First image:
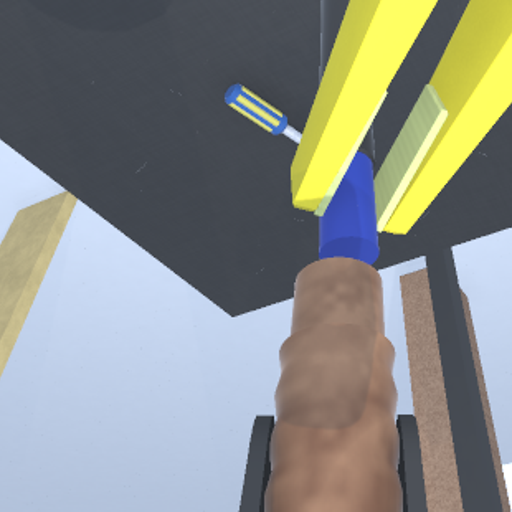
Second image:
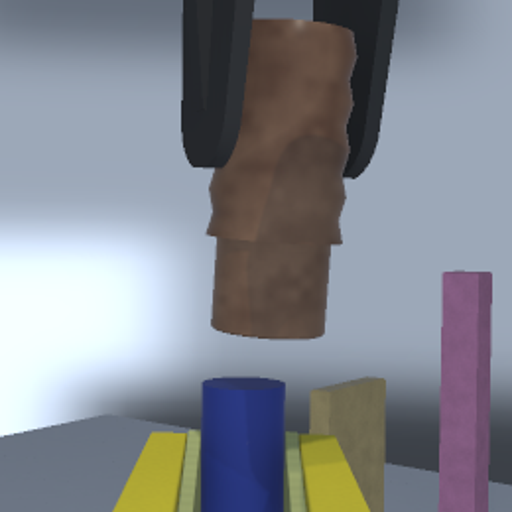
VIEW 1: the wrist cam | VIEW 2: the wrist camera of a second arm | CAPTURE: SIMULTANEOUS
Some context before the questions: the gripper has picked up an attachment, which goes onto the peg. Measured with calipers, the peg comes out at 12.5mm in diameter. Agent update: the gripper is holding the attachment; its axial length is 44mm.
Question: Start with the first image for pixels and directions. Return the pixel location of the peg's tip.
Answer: (349,254)

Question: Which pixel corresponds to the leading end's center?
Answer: (338,283)

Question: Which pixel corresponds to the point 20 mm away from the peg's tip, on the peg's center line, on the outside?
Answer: (351,356)

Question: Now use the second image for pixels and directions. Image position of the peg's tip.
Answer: (243,383)

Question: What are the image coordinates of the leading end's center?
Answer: (267,330)

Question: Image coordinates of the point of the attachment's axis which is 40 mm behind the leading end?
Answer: (287,56)

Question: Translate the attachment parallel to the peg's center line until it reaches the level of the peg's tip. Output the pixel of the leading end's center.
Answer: (266,385)

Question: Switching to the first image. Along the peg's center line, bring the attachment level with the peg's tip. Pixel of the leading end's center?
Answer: (338,244)

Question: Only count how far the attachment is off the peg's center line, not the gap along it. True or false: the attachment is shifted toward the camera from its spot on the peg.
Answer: True

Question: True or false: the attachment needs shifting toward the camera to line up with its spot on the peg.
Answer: False

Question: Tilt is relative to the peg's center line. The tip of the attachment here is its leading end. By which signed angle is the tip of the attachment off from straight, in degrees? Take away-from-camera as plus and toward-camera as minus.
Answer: +4°

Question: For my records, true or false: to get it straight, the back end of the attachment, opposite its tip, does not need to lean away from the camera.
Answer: False

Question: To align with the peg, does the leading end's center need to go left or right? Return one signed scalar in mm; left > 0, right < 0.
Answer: -2.1

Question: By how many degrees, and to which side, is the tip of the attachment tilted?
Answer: 2° to the right

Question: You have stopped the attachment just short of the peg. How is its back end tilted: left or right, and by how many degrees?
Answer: Left, 2°
